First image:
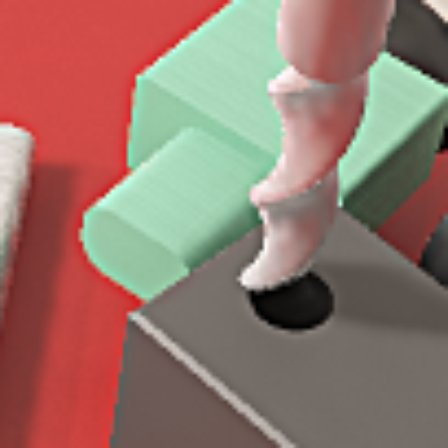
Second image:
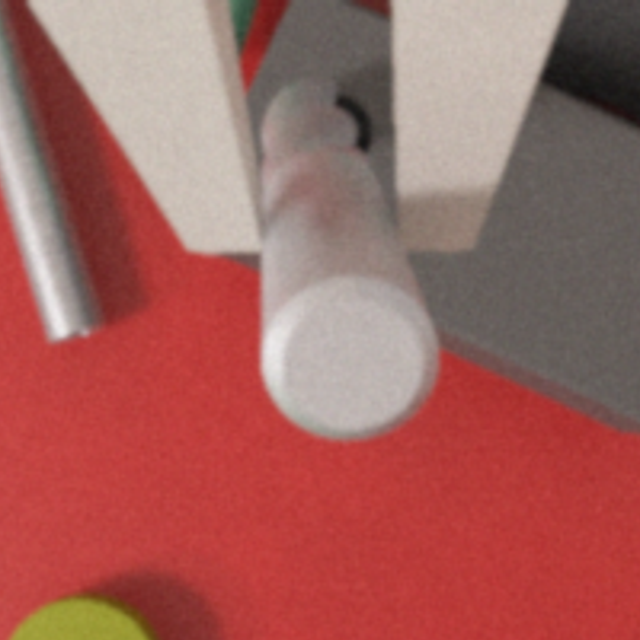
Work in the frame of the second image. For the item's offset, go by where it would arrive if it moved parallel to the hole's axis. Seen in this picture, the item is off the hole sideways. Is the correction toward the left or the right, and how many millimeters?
Toward the right, 3.1 mm

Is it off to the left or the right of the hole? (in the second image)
left

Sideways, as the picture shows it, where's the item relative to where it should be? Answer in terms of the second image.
Too far left

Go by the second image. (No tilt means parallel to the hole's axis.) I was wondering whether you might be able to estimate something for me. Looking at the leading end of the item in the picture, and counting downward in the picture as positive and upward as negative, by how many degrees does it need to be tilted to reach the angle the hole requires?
+19°

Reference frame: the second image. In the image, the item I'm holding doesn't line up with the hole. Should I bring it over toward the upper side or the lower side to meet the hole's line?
lower

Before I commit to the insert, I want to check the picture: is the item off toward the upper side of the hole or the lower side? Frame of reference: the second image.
It's off toward the upper side in the picture.

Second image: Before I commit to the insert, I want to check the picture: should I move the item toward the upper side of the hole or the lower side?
Move it toward the lower side in the picture.

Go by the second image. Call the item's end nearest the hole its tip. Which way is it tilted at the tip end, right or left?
left

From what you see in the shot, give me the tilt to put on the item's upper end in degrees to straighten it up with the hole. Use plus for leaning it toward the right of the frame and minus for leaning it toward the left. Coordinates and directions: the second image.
-3°
